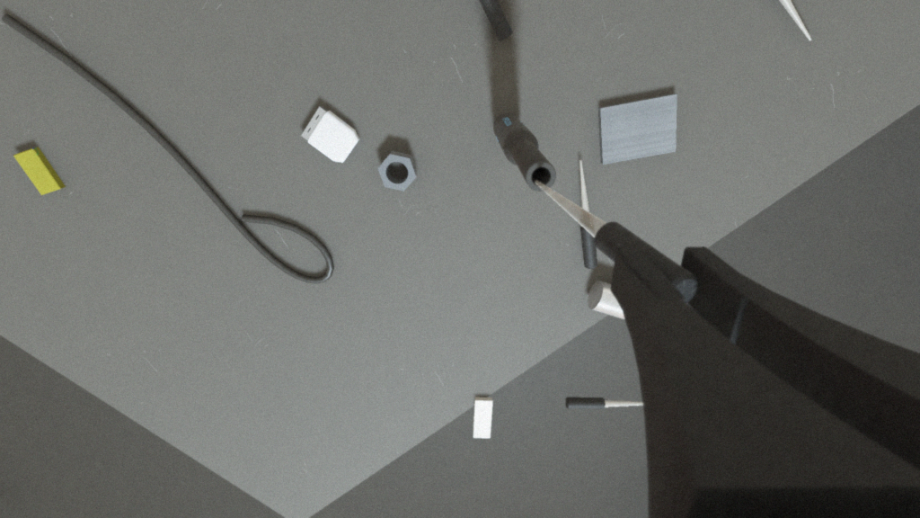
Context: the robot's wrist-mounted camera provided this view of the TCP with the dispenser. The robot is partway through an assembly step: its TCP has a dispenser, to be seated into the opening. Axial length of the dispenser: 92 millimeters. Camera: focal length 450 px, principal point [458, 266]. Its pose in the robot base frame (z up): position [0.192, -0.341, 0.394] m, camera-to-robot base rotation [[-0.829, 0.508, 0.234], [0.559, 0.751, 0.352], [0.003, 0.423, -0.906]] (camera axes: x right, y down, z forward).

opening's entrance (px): [541, 176]
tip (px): [536, 181]
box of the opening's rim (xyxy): [531, 167, 550, 186]
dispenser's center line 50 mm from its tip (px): [599, 229]
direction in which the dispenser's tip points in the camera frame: [-0.31, -0.49, 0.82]
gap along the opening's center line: 1.2 mm
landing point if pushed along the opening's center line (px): [535, 181]
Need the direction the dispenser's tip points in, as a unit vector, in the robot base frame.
[0.20, -0.25, -0.95]
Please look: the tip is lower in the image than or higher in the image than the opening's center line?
lower
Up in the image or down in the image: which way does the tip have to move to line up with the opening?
up
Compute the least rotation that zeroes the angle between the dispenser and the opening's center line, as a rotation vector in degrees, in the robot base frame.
[15, 11, 0]
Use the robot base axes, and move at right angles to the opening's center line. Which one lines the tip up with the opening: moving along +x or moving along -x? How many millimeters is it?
-x, 2.9 mm
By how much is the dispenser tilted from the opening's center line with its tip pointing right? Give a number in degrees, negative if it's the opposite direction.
-18
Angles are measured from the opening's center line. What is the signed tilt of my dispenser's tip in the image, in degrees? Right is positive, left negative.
-18°
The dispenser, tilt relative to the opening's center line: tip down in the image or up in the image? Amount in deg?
up, 6°
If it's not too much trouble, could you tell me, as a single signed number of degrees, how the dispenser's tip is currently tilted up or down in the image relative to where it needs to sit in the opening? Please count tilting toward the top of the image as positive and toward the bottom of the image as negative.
+6°
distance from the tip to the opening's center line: 2.9 mm
